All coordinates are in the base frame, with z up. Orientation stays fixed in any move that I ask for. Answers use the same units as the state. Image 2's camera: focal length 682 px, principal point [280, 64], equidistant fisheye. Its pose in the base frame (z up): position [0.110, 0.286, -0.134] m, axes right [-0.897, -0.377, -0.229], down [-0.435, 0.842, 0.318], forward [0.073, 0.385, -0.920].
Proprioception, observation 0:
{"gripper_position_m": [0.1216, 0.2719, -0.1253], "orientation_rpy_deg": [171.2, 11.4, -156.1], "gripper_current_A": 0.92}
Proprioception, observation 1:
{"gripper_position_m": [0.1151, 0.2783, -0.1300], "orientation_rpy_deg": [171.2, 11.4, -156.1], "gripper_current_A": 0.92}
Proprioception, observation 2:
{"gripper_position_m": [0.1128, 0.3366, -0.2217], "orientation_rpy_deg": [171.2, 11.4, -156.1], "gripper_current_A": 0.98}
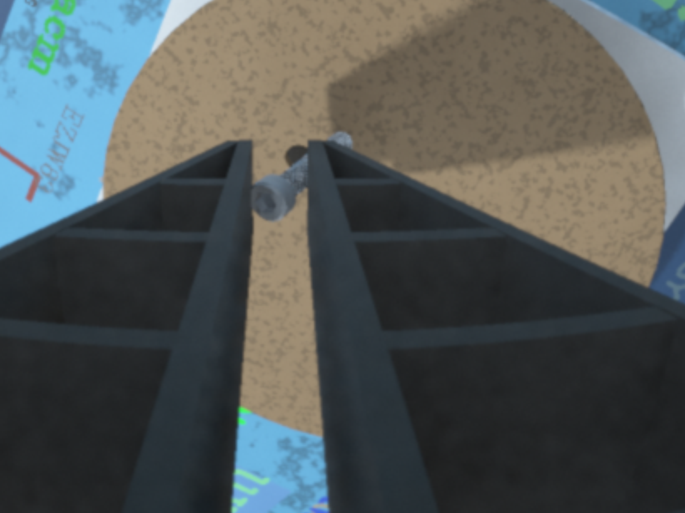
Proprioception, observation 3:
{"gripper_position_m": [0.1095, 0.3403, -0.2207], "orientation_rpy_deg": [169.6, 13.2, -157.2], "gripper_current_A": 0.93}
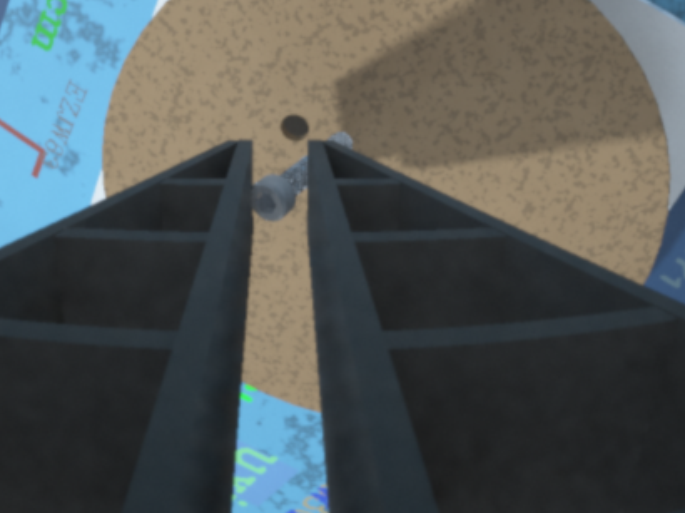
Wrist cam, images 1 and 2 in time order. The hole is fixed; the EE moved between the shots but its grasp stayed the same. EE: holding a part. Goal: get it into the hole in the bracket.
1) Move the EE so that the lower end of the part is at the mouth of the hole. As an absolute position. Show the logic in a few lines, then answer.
Now at [0.1095, 0.3403, -0.2207]
Move by [0.0082, 0.0030, -0.0031]
x: 0.1095 + 0.0082 = 0.1177
y: 0.3403 + 0.0030 = 0.3433
z: -0.2207 - 0.0031 = -0.2238
Answer: [0.1177, 0.3433, -0.2238]
